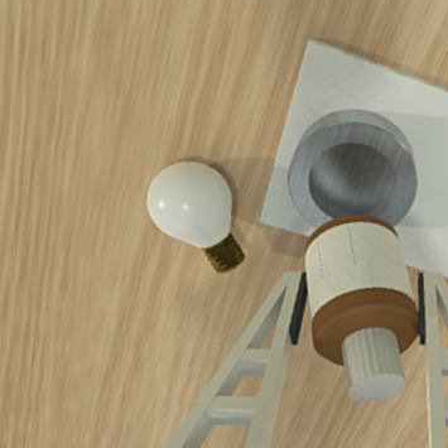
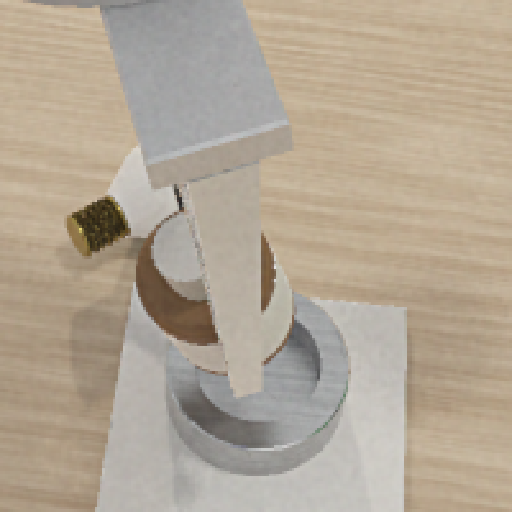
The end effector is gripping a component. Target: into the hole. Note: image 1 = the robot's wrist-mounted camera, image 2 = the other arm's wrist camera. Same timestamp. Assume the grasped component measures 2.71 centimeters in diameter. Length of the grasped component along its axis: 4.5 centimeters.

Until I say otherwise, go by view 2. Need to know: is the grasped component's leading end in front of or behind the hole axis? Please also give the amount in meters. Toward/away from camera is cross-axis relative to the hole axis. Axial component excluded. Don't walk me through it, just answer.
in front, 0.0028 m
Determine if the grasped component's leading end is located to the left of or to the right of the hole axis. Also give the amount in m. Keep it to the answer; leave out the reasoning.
left, 0.0064 m
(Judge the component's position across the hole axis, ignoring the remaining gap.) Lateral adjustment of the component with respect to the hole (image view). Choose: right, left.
Right
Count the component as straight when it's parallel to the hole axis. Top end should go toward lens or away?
away
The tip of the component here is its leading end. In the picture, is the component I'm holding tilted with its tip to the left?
No
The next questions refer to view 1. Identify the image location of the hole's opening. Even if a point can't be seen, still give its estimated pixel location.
[353, 184]
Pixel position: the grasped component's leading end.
[351, 243]
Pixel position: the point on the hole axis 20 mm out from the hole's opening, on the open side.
[349, 213]
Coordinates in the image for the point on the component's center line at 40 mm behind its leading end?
[373, 367]
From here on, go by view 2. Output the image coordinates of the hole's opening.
[258, 362]
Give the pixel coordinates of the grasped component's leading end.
[233, 314]
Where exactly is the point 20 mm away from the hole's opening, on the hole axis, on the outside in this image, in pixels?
[263, 318]
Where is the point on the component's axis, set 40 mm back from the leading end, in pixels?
[193, 255]
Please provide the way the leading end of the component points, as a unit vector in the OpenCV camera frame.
[0.18, 0.45, 0.88]
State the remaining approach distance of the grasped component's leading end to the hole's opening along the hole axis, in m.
0.0250 m
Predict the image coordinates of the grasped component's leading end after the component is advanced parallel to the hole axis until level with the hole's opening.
[229, 370]
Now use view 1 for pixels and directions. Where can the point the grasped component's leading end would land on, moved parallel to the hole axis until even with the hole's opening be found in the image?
[355, 203]
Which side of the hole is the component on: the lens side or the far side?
the far side
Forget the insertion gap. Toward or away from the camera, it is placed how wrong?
Too far away from the camera
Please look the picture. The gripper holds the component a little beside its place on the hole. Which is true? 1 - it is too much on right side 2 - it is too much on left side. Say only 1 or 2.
1
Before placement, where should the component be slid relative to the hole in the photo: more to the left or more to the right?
It should be slid more to the left.
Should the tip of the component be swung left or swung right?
It should be swung right.
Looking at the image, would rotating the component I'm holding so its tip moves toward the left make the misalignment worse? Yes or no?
Yes
